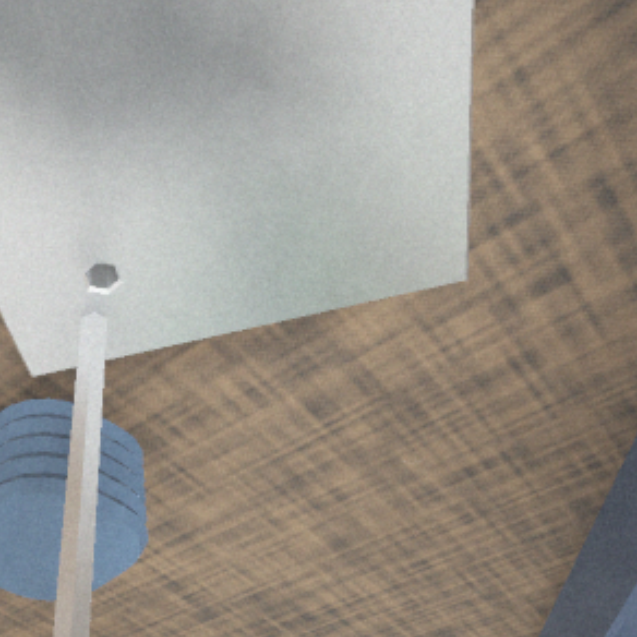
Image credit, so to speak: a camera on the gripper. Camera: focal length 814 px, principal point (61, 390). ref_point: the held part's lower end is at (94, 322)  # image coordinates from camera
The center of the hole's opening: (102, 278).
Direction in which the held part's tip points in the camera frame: [0.08, -0.72, 0.69]
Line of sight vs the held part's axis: 41 degrees
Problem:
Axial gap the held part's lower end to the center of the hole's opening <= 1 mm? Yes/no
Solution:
Yes
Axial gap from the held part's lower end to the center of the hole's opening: 0 mm
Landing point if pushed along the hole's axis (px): (94, 321)
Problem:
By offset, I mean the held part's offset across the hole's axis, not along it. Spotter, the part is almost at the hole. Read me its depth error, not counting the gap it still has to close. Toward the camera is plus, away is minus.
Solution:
-9 mm
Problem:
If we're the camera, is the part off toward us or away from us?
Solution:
away from us
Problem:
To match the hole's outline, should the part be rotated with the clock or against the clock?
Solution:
against
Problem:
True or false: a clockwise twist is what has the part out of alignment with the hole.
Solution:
True
